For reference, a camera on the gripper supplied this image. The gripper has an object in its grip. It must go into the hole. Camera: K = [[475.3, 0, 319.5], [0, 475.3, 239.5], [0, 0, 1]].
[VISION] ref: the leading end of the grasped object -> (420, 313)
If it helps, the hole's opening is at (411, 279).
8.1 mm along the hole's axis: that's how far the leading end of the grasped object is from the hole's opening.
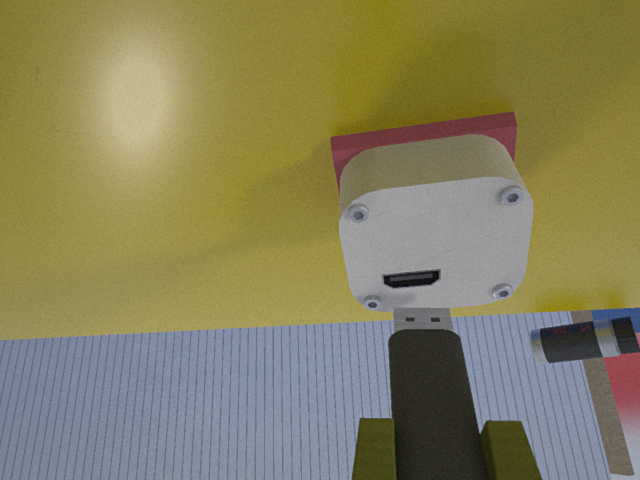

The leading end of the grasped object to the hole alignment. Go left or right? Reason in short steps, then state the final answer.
Tip at (420, 313), hole at (411, 279)
Gap along the axis ≈ 8.1 mm
Pushed straight in, it lands at (417, 290)
Its miss has a component of 4.0 px right
Scale that way ≈ 3.79 px/mm
Offset = 4.0 / 3.79 = 1.1 mm
=> Left

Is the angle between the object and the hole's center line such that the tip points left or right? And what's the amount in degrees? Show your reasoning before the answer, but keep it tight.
Tip at (420, 313)
30 mm back along its center line: (433, 419)
If it were straight, that would be at (437, 422)
The difference has a component of 3.0 px left
At about 4.88 px/mm, that's 3.0 / 4.88 = 0.6 mm
Its rear end leans asin(0.6 / 30) = 1° that way, so its tip points right
=> 1 degree right

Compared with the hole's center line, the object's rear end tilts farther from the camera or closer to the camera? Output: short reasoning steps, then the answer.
If it were straight, the object would be seen about 49° from end-on
It's seen about 47° from end-on
Its rear end leans 49 - 47 = 2° closer to the camera, so its tip points farther from the camera
=> Closer

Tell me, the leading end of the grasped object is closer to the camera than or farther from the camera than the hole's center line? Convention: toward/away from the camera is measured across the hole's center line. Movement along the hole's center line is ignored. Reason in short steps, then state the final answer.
Tip at (420, 313), hole at (411, 279)
Gap along the axis ≈ 8.1 mm
Pushed straight in, it lands at (417, 290)
Its miss has a component of 11.4 px farther from the camera
Scale that way ≈ 2.62 px/mm
Offset = 11.4 / 2.62 = 4.4 mm
=> Farther
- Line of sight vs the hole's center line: 45 degrees
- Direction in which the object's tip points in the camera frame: [0.07, -0.62, 0.78]
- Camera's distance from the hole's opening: 12.9 cm
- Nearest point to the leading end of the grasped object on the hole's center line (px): (414, 302)
